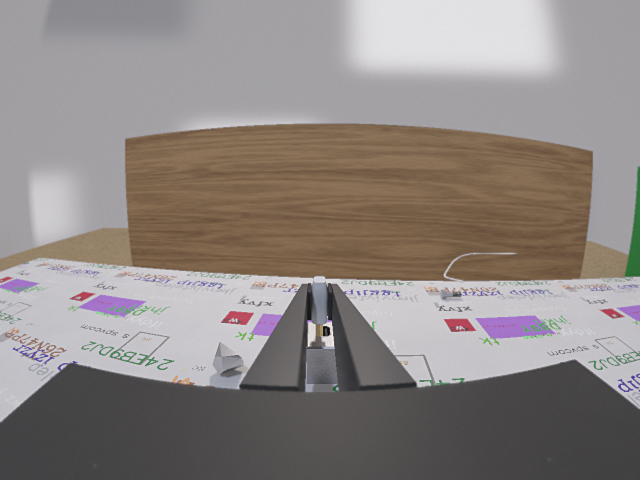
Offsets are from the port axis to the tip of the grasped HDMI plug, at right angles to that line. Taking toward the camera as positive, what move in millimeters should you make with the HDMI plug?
-9 mm
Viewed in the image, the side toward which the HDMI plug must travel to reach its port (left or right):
Right
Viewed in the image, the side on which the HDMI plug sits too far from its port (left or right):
Left
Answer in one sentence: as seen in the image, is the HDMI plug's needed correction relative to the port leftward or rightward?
Its needed correction is rightward.
